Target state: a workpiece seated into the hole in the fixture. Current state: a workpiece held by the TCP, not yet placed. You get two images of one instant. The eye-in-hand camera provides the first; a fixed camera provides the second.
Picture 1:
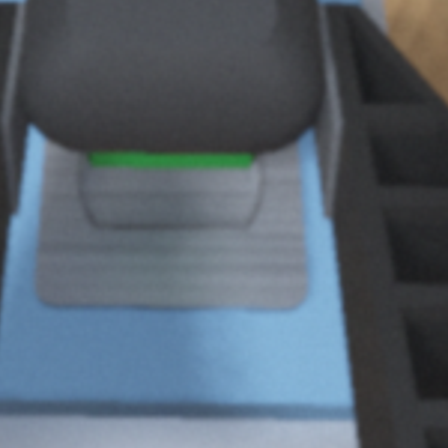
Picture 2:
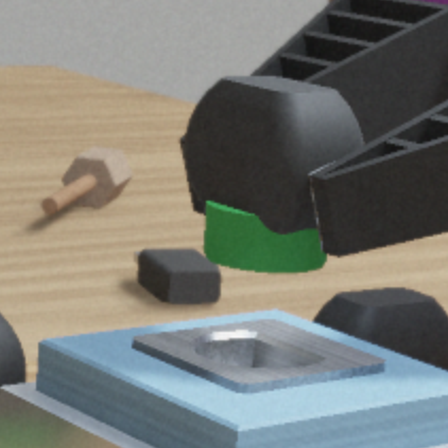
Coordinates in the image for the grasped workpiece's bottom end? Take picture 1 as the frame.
(171, 119)
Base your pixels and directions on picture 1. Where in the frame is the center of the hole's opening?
(170, 171)
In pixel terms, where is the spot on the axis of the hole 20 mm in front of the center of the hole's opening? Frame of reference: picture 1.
(171, 103)
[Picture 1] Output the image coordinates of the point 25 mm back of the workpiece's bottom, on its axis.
(171, 14)
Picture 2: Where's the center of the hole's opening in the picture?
(258, 349)
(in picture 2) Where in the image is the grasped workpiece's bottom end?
(265, 259)
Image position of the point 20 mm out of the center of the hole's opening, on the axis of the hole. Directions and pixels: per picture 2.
(267, 235)
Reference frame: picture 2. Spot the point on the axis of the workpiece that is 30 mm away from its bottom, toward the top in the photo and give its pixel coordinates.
(278, 88)
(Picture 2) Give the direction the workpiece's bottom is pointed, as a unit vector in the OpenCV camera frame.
[-0.07, 1.00, 0.06]
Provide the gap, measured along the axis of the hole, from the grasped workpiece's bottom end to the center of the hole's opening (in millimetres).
15.7 mm
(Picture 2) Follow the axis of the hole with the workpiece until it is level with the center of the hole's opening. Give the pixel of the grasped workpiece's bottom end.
(258, 349)
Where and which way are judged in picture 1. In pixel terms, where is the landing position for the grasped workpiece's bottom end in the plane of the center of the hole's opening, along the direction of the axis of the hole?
(170, 171)
